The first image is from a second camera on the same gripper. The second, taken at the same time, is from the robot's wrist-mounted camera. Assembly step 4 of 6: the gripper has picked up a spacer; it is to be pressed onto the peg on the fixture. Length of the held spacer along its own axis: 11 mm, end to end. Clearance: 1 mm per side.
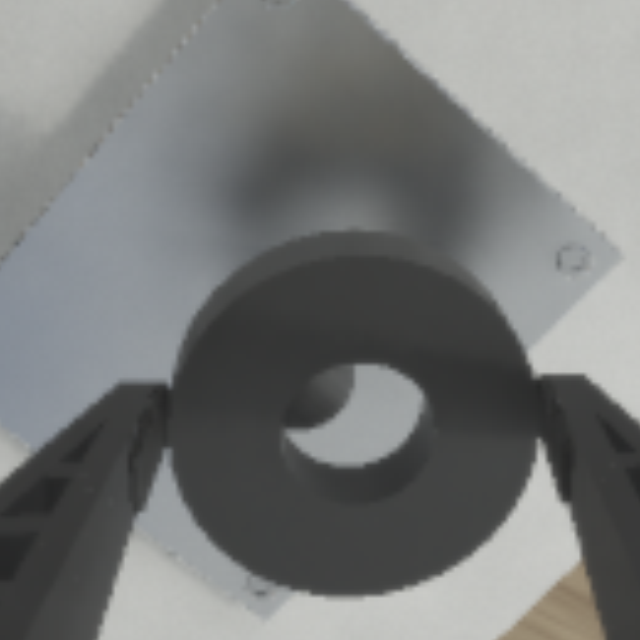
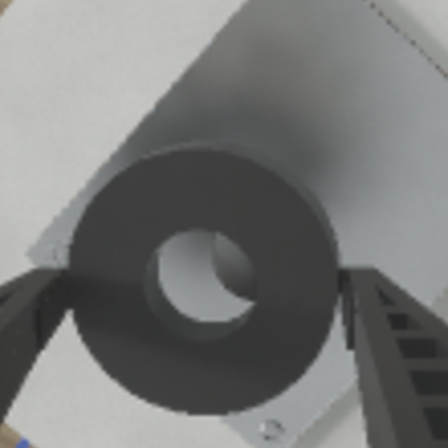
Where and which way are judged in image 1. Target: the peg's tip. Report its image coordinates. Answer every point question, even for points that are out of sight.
(293,374)

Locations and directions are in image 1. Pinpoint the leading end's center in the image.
(350,399)

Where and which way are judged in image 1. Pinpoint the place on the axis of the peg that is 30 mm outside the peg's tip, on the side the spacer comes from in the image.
(278,470)

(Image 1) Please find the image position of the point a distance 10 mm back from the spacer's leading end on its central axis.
(357,433)

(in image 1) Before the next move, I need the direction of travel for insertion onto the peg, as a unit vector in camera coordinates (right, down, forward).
[-0.05, -0.36, 0.93]

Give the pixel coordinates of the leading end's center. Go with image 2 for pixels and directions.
(211,270)

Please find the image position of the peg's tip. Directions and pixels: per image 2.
(257,257)

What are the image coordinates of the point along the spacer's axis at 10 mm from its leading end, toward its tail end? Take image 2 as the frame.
(201,285)

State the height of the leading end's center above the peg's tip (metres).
0.0091 m

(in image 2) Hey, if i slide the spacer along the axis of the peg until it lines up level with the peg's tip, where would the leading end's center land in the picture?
(214,257)

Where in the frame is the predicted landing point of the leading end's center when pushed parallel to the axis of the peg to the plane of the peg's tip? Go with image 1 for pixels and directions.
(351,374)

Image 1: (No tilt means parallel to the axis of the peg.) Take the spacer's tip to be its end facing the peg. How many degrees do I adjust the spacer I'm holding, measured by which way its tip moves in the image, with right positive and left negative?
5.7°

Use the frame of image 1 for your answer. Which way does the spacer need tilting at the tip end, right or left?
Right
